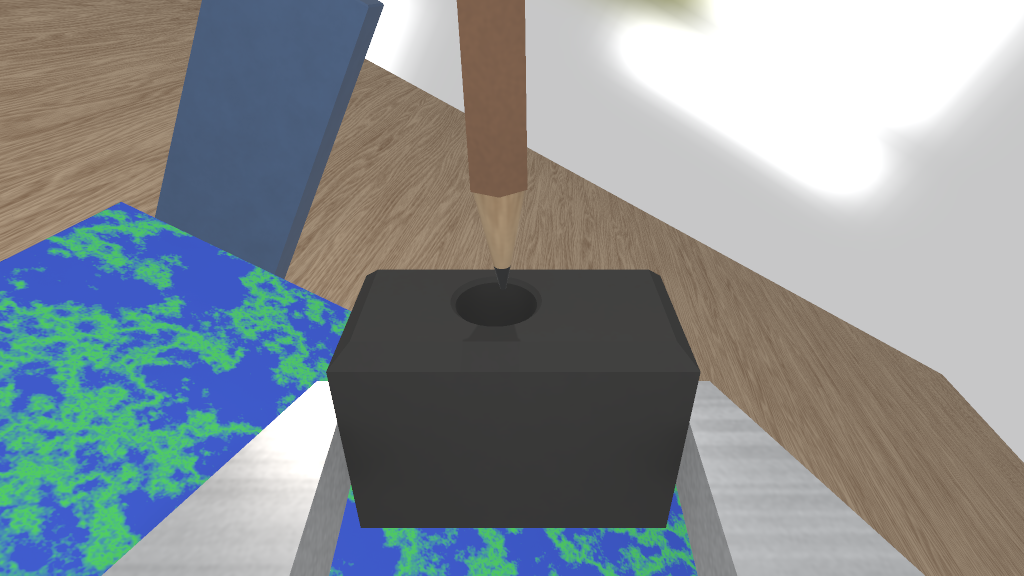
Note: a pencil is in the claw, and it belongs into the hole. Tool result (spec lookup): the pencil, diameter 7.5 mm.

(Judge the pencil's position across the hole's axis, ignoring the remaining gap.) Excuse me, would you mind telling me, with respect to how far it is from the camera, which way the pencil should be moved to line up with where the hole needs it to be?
Nearer the camera
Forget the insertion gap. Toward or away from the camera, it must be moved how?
Toward the camera
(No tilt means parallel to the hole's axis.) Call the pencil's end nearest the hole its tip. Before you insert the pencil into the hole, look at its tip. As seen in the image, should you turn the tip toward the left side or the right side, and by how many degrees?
The left side, 2 degrees
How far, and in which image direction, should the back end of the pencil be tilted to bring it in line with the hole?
2° to the right
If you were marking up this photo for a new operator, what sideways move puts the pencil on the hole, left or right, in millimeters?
Left, 0.9 mm
